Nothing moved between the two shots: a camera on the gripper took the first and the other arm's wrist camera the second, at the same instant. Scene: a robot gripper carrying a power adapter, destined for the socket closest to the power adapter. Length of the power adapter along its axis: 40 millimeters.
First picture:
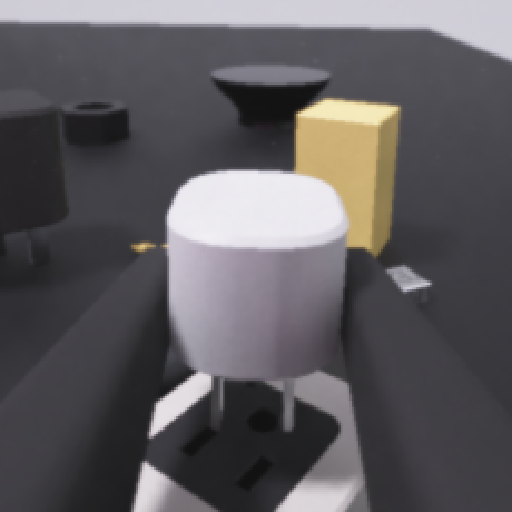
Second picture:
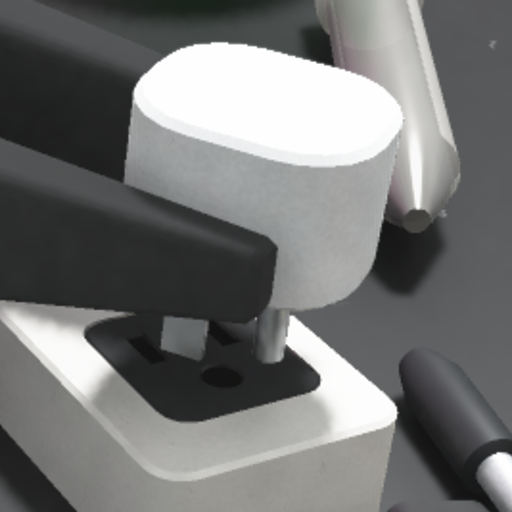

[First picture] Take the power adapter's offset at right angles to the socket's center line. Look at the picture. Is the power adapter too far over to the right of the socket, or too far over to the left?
right
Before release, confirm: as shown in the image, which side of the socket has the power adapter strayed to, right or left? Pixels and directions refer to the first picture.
Right
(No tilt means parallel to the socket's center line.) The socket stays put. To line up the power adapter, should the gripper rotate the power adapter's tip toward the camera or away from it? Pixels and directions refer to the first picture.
Rotate the tip 2° away from the camera.
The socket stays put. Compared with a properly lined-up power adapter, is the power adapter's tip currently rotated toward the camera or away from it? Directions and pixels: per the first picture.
The tip is rotated 2° toward the camera.
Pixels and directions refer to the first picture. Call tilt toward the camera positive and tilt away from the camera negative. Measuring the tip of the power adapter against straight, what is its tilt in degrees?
+2°
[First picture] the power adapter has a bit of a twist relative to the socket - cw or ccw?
ccw
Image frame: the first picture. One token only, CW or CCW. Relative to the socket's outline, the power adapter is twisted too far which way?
CCW
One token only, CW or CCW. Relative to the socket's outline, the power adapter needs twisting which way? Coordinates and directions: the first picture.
CW
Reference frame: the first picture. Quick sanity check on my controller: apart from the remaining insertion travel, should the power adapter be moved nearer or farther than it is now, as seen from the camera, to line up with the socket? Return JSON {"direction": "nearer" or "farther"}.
{"direction": "nearer"}
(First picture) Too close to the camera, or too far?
Too far.
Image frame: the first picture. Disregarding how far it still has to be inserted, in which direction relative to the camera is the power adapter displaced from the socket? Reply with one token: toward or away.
away
